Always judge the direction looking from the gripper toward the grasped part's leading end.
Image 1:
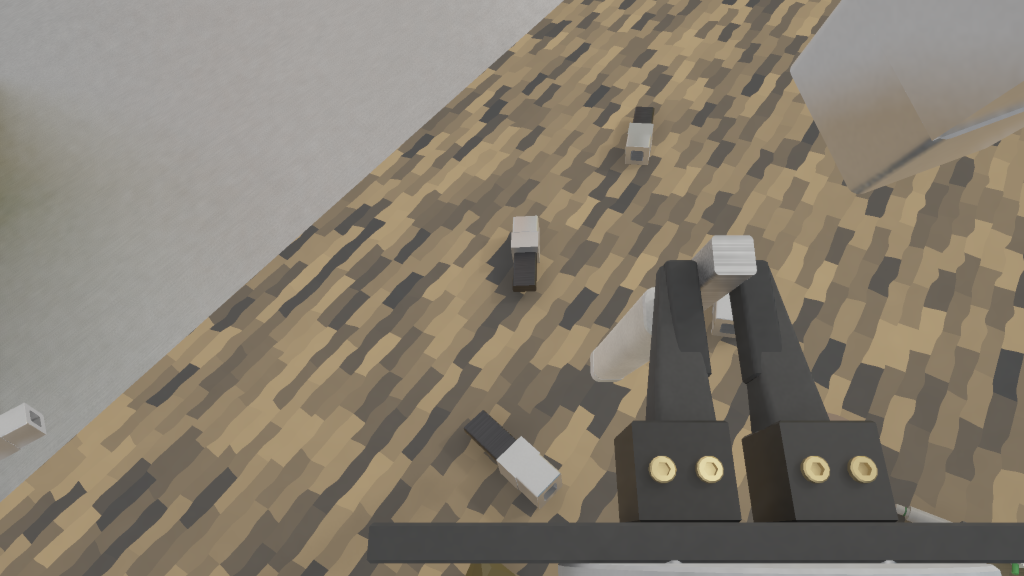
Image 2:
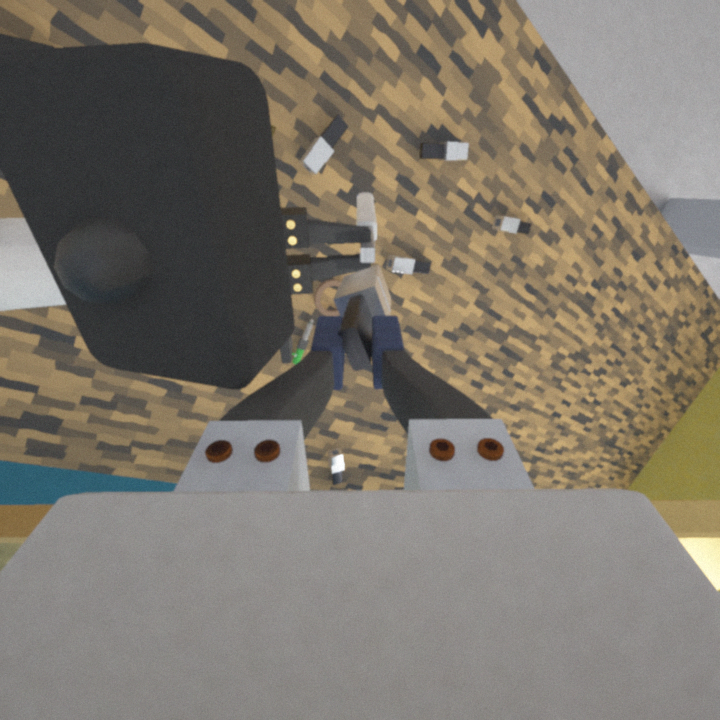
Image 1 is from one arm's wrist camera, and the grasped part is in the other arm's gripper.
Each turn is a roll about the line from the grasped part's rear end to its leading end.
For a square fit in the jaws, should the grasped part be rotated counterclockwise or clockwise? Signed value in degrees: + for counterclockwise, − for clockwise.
-20
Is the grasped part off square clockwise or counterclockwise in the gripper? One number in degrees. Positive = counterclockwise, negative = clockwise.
+20
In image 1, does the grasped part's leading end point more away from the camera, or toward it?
away
